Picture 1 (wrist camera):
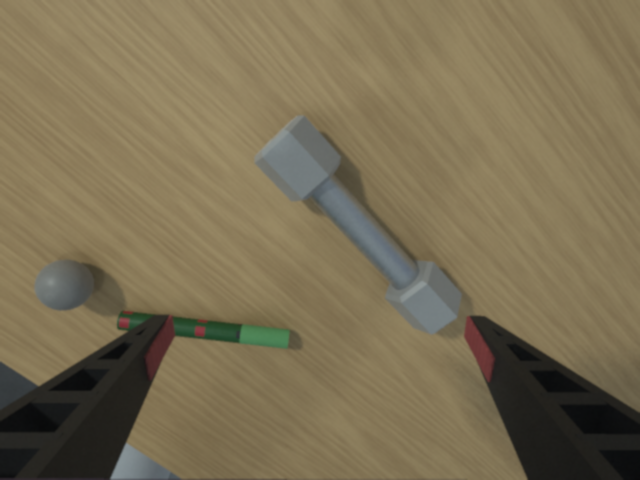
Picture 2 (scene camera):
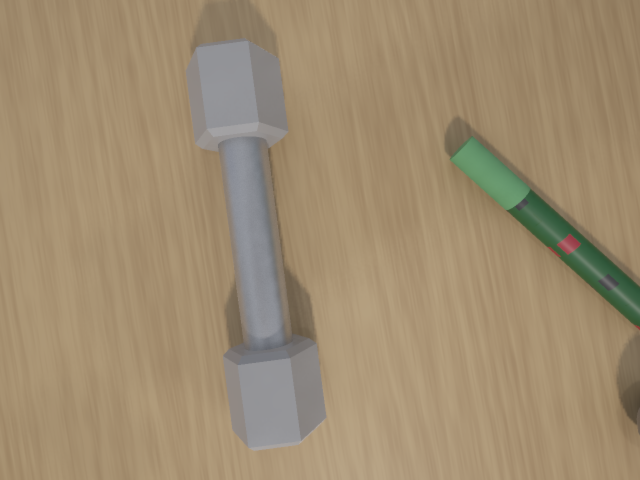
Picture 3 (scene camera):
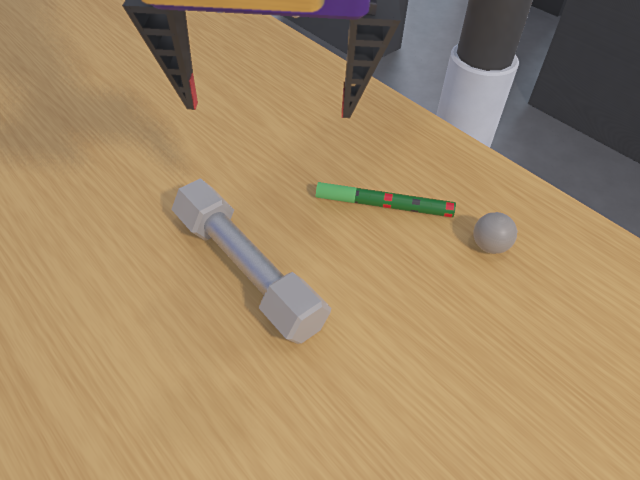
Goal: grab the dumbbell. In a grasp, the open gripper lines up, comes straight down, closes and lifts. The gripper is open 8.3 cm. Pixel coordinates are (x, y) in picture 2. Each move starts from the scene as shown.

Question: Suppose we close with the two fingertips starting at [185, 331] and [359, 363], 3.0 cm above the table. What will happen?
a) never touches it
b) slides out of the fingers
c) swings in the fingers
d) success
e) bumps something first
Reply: b

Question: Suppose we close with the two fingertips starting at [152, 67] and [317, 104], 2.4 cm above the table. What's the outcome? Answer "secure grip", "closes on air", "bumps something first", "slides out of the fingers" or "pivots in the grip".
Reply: slides out of the fingers
